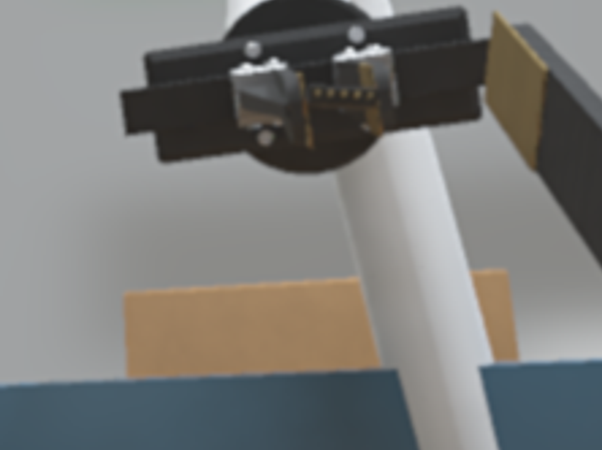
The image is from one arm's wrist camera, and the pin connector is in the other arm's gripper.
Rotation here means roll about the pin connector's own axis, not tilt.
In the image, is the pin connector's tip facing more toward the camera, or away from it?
toward
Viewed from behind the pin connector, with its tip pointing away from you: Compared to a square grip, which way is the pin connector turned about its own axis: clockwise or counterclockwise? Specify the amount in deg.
counterclockwise, 11 deg
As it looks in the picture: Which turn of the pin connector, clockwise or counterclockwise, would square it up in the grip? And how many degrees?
counterclockwise, 11 deg
